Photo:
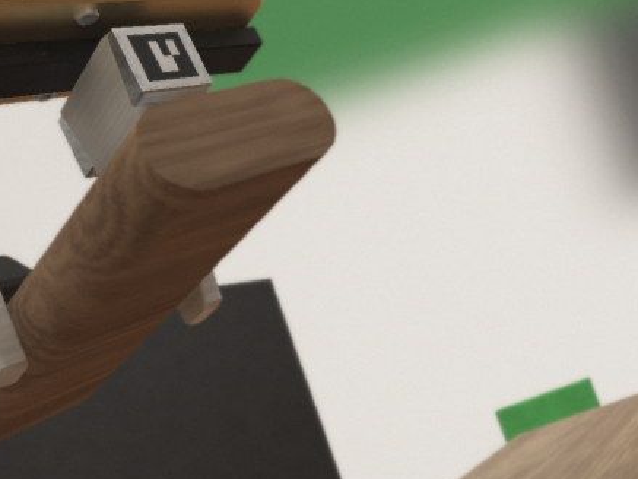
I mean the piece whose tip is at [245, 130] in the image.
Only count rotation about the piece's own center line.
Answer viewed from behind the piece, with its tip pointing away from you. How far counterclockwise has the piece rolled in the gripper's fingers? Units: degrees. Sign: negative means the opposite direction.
-5

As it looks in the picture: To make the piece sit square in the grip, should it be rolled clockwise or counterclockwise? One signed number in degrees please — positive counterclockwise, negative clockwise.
-5
